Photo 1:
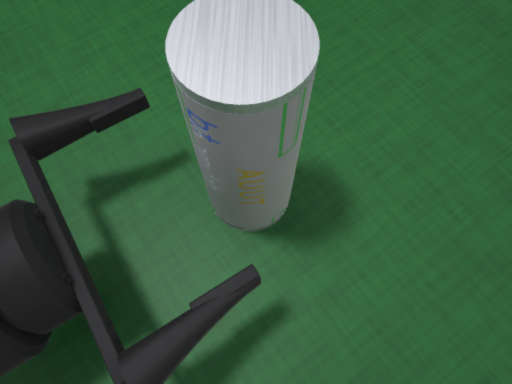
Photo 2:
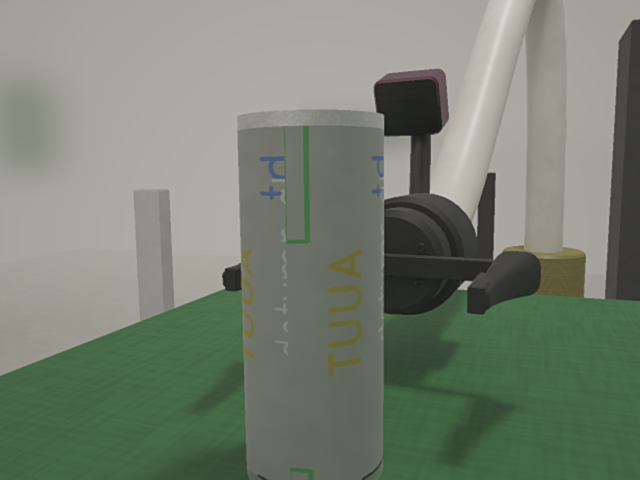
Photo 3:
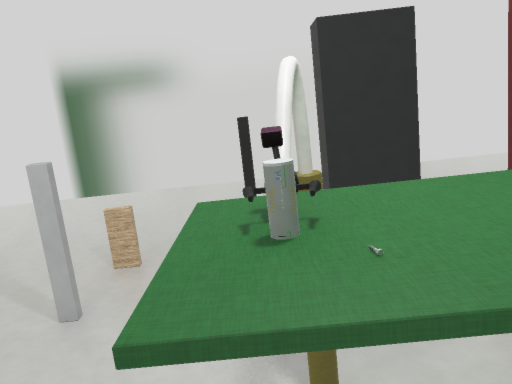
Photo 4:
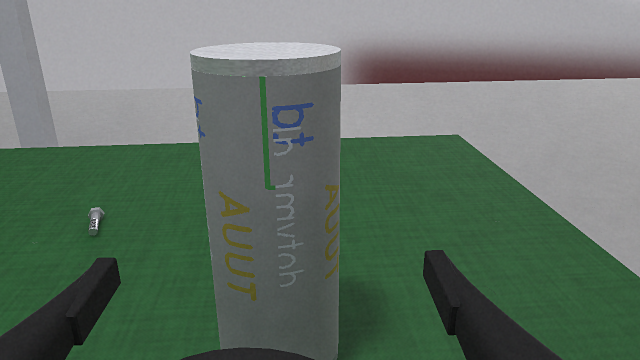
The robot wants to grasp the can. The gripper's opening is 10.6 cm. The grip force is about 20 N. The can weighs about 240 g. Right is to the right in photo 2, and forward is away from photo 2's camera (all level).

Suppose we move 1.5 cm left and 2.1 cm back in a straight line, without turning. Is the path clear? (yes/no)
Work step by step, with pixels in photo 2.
Path of the gripper's tip: (341, 289) to (306, 301)
Height above the table: 6.4 cm to 6.4 cm
Nothing is in the way.
Answer: yes
